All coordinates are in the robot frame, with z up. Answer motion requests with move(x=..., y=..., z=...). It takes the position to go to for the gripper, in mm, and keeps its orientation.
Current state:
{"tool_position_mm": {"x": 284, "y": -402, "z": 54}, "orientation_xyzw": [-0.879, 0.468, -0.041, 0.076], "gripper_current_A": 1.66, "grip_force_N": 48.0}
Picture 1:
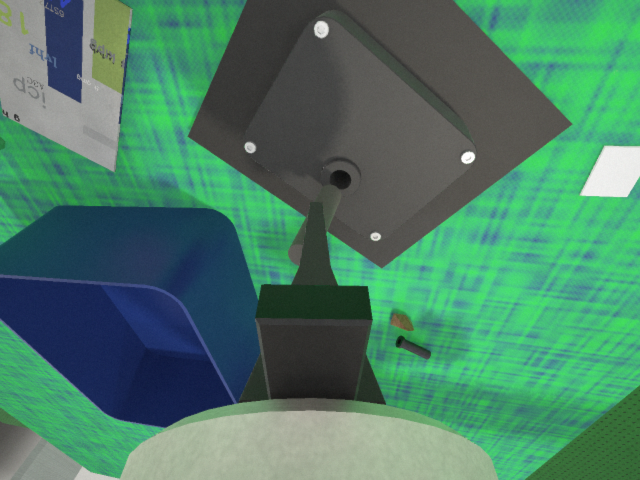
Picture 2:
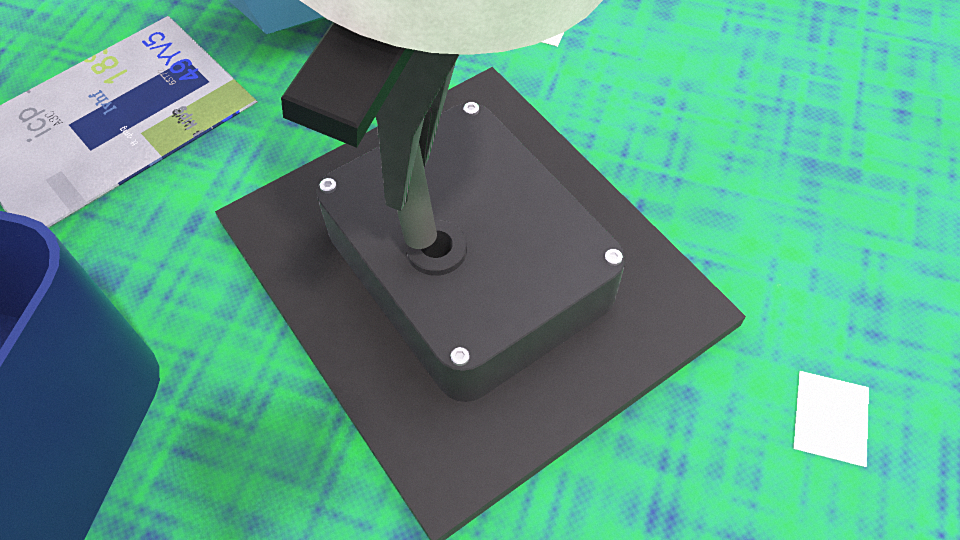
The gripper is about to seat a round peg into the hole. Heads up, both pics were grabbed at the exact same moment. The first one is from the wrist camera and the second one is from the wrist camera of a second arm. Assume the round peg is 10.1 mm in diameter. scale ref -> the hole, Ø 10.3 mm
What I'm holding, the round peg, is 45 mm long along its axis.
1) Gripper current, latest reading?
1.66 A
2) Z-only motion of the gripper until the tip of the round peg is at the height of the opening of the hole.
move(x=284, y=-402, z=46)
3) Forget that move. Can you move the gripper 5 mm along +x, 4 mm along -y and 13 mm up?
move(x=289, y=-406, z=67)
